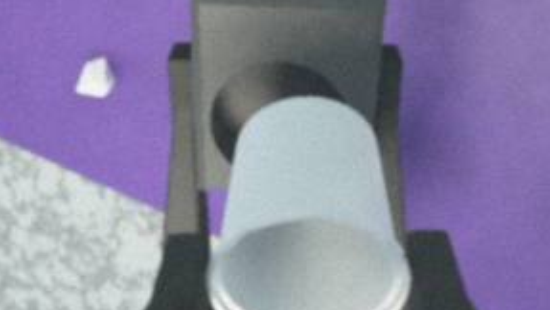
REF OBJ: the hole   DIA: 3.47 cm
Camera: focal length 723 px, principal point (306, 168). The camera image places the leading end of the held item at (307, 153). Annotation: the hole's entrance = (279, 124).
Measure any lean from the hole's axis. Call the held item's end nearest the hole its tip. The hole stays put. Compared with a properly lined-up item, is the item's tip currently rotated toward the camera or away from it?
The tip is rotated 9° toward the camera.
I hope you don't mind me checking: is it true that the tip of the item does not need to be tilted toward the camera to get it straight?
Yes
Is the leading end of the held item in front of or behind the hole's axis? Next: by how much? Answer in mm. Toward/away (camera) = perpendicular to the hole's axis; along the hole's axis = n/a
3 mm in front
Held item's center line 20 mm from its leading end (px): (307, 216)
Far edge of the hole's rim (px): (278, 182)
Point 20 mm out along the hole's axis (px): (276, 168)
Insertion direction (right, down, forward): [-0.01, -0.54, 0.84]
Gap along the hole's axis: 18 mm
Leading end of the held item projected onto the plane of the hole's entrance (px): (306, 114)
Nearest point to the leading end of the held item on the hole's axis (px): (276, 164)
